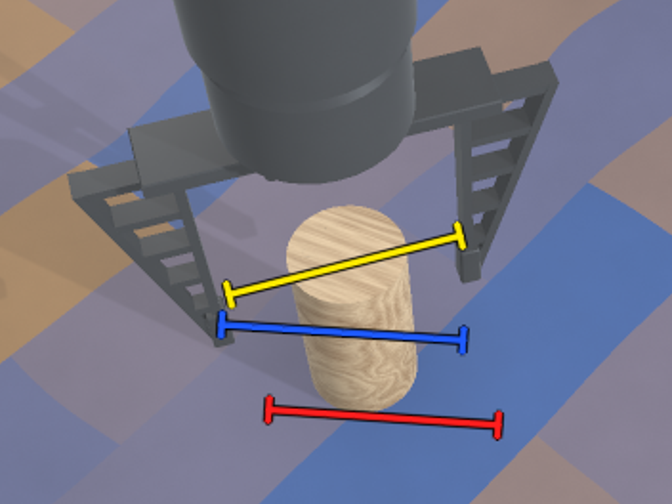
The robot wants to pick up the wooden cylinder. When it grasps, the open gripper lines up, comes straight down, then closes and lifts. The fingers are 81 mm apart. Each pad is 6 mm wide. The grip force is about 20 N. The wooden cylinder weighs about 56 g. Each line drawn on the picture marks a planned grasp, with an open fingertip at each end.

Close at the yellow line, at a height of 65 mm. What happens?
It's held firmly, and lifts cleanly.
